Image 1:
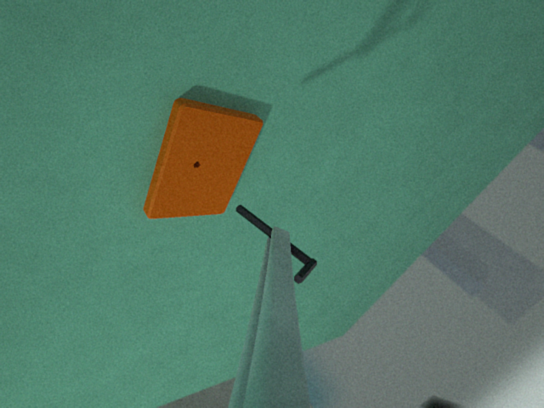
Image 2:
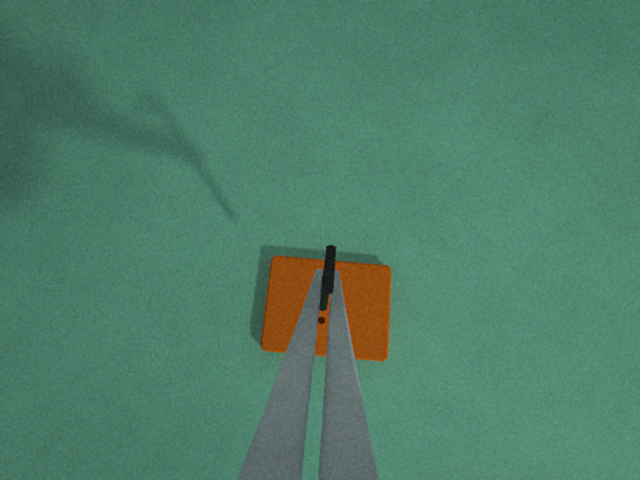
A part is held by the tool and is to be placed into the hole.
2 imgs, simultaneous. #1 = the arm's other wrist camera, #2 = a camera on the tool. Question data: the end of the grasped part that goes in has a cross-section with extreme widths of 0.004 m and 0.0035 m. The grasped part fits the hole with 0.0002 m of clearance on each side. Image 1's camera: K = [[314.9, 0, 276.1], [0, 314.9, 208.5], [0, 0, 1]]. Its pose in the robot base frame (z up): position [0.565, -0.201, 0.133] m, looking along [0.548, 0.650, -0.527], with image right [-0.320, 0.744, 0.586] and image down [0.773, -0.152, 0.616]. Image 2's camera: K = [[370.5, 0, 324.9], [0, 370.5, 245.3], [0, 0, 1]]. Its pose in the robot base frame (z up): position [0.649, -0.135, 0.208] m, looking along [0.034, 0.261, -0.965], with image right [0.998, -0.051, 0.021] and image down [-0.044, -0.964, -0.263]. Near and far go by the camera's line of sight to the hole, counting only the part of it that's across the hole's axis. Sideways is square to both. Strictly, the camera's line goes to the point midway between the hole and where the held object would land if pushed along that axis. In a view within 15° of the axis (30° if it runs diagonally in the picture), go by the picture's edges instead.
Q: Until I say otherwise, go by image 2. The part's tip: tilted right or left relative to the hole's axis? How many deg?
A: Left, 2.8 degrees

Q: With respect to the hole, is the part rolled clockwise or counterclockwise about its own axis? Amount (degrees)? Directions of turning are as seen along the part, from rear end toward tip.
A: Can't tell exactly from this view: somewhere between 24.0 degrees clockwise and 7.0 degrees counterclockwise. A closer look or another angle would help.

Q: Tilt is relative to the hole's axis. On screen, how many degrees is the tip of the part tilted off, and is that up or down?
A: 19.9°, down

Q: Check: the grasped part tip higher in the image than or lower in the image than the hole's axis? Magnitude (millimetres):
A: Higher, 2.9 mm

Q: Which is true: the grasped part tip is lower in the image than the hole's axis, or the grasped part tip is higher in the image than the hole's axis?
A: Higher
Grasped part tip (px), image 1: (237, 207)
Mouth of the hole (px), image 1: (197, 164)
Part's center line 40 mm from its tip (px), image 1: (306, 259)
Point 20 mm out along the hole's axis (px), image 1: (215, 186)
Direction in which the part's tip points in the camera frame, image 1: [-0.78, -0.58, 0.24]
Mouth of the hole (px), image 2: (321, 320)
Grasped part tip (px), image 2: (322, 307)
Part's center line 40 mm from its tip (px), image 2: (330, 257)
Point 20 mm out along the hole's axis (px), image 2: (321, 317)
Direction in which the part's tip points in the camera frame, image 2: [-0.07, 0.58, 0.82]
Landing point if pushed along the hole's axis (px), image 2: (321, 314)
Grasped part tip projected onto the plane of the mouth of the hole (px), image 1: (201, 165)
